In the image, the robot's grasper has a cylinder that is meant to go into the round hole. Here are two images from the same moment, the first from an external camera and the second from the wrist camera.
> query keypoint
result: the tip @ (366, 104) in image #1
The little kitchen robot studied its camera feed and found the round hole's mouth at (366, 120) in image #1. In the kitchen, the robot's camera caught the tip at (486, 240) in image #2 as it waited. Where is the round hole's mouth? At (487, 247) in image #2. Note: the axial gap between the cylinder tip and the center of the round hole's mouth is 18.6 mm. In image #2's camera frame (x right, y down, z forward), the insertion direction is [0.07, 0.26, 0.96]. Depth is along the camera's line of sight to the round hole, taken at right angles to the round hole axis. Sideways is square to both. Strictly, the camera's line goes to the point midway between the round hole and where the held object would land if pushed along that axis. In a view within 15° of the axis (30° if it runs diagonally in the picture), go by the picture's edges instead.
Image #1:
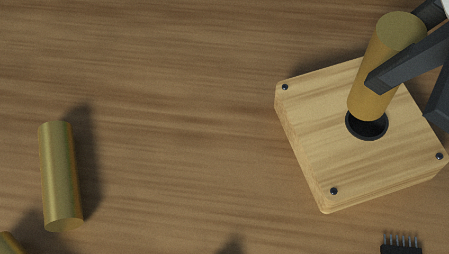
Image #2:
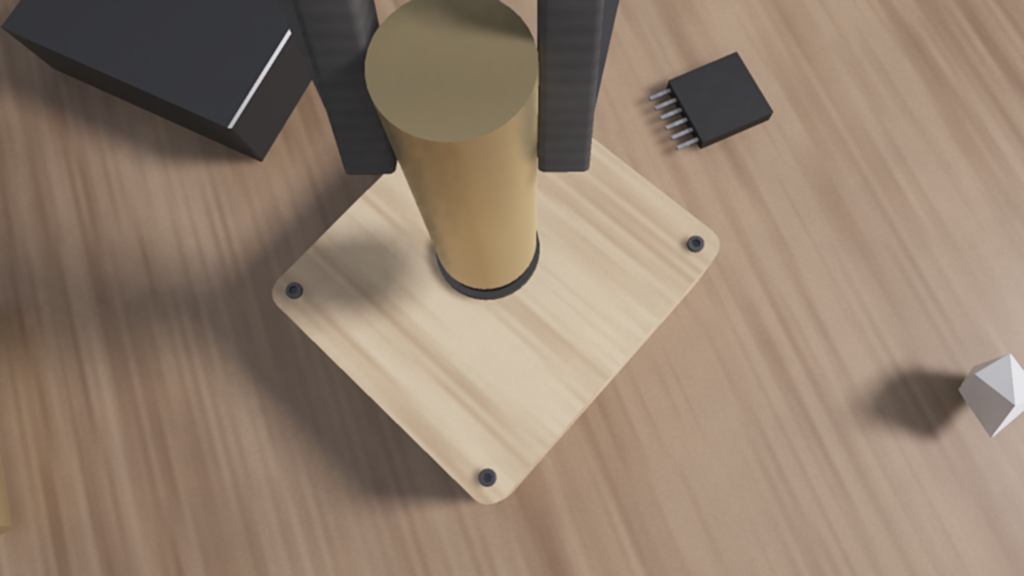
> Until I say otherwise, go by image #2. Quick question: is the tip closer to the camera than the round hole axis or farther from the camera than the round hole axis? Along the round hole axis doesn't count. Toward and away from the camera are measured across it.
closer

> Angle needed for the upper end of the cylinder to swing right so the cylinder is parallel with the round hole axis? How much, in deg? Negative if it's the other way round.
-3
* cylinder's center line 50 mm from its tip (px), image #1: (390, 52)
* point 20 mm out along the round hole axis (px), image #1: (375, 103)
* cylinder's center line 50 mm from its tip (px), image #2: (463, 127)
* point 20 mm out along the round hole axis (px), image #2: (477, 218)
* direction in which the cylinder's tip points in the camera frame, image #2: [0.03, 0.27, 0.96]
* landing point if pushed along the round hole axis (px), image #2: (494, 265)
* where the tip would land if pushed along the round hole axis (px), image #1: (358, 119)

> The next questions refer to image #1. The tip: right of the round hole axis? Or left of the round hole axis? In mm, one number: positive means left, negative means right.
4.6

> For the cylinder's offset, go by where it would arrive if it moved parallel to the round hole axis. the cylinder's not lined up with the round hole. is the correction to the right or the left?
to the right
